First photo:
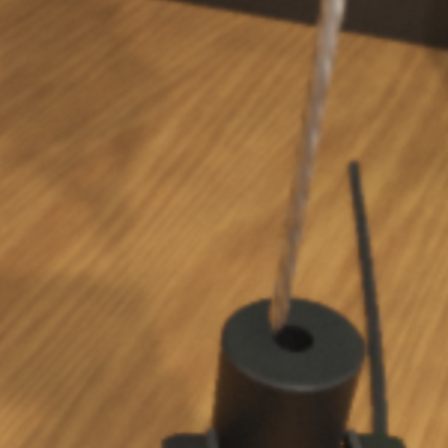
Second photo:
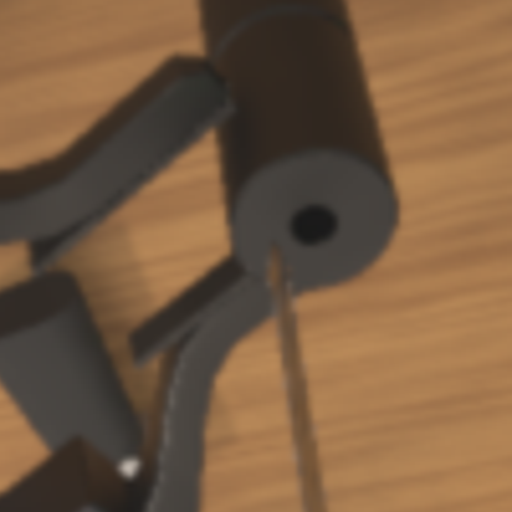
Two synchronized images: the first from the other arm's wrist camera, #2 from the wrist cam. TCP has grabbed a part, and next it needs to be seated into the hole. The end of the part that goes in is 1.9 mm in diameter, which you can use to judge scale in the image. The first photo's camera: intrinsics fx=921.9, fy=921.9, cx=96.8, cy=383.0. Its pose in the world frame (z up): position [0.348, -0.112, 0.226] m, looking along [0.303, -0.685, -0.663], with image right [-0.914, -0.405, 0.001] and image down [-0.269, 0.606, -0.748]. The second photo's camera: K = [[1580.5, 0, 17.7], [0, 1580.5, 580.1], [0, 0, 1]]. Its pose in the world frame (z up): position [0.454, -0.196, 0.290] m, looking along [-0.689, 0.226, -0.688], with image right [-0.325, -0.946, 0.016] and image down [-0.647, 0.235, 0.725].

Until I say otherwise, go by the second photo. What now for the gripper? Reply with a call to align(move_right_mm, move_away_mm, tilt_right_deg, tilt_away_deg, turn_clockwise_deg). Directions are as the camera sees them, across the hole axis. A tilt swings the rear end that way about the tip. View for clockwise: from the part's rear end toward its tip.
align(4.0, 1.2, 0, 0, 0)
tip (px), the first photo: [275, 335]
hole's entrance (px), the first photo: [293, 338]
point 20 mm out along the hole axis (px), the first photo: [321, 187]
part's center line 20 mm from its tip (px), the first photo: [302, 176]
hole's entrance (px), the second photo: [313, 225]
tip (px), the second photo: [274, 242]
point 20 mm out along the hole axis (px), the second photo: [339, 357]
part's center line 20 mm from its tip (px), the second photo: [295, 380]
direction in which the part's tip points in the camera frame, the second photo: [0.02, -0.74, 0.67]
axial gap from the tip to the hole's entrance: 3.1 mm
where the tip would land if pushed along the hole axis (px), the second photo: [271, 224]
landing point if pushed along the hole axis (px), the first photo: [271, 355]

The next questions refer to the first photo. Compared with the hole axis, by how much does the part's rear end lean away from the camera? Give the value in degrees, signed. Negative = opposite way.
0
